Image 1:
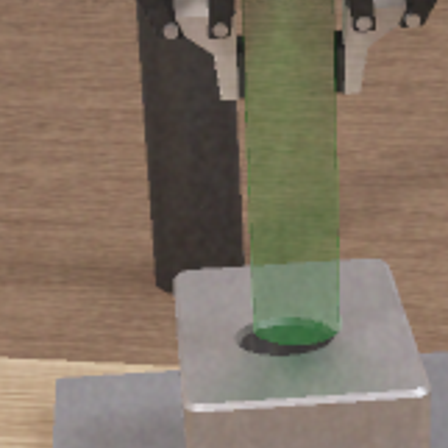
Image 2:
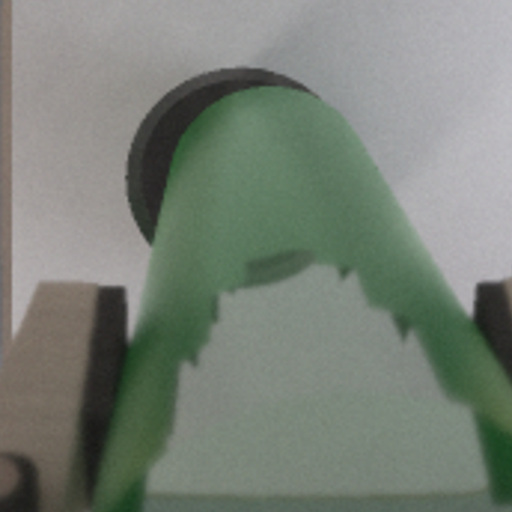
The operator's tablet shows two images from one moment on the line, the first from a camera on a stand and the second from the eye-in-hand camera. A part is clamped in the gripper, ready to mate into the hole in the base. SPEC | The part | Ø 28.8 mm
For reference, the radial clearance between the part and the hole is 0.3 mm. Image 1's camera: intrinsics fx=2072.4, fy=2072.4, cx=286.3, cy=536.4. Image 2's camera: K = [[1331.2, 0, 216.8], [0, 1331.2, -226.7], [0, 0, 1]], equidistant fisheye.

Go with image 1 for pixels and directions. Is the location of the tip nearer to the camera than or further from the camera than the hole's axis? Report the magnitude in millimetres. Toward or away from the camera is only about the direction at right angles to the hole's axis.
0 mm

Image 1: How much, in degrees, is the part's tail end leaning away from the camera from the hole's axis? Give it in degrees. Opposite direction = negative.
1

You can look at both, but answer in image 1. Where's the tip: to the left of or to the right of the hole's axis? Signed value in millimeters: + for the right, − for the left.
4

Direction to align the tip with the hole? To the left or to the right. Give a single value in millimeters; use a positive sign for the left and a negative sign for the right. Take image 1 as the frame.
4

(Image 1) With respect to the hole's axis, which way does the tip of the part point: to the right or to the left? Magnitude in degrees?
Left, 1°

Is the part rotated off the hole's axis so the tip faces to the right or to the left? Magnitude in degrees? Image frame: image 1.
Left, 1°

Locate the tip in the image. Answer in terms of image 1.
x=296, y=331

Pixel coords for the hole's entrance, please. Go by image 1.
x=284, y=336

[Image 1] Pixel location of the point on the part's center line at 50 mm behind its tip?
x=292, y=184

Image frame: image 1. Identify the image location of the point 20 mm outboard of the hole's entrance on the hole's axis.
x=282, y=279

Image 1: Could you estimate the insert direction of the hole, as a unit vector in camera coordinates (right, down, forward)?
[0.04, 0.88, 0.46]

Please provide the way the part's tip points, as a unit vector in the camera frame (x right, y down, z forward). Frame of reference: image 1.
[0.03, 0.89, 0.45]

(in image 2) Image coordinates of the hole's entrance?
x=240, y=180

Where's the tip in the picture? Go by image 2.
x=269, y=183

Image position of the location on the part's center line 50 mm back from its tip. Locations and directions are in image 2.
x=284, y=274

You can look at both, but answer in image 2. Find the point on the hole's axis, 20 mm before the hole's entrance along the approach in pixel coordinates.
x=240, y=212

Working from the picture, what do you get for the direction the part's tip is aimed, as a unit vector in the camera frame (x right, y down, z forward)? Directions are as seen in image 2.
[0.01, 0.11, 0.99]

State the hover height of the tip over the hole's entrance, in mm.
2 mm

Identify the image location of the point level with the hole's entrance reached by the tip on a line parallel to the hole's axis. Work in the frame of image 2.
x=269, y=181

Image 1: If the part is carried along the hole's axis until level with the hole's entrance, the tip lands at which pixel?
x=297, y=335
